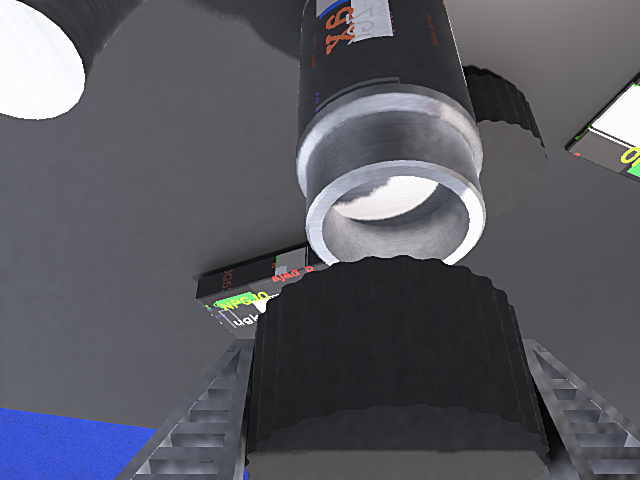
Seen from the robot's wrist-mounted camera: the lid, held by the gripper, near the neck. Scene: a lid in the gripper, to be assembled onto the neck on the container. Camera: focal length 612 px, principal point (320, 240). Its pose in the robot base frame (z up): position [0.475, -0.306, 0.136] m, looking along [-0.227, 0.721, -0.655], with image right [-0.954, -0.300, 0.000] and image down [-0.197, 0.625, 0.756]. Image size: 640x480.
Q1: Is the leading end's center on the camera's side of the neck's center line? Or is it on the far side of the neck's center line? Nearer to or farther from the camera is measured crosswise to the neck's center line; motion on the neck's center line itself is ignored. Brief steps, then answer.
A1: Leading end at (383, 336), neck at (395, 230)
Gap along the axis ≈ 30.5 mm
Pushed straight on, it lands at (374, 212)
Its miss has a component of 19.9 px towards the camera
Scale that way ≈ 3.15 px/mm
Offset = 19.9 / 3.15 = 6.3 mm
Final answer: camera's side
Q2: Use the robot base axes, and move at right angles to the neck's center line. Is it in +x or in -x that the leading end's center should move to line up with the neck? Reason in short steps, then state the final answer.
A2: Move right ≈ 4.1 mm, along [-0.90, -0.43, 0.00]
Move away from the camera ≈ 6.3 mm, along [-0.43, 0.90, 0.00]
x: 4.1 × -0.9 + 6.3 × -0.43 = -6.4 mm
Final answer: -x
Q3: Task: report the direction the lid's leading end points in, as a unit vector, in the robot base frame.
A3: [0.00, 0.00, -1.00]
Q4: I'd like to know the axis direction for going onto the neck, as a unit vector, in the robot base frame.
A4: [0.00, 0.00, -1.00]
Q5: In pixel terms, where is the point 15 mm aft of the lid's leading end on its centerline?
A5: (390, 416)
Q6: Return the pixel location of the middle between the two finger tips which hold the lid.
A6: (384, 351)
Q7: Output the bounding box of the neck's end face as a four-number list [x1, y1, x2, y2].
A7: [309, 166, 482, 281]
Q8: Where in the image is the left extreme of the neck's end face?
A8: (310, 238)
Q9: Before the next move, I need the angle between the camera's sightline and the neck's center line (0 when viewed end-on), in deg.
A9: 49
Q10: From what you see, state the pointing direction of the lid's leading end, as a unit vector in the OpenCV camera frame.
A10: [0.00, -0.76, 0.66]
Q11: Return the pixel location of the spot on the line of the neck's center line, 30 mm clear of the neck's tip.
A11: (408, 350)
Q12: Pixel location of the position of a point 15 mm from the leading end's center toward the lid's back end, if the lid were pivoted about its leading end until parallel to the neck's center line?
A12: (390, 416)
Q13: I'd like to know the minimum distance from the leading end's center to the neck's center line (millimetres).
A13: 7.5
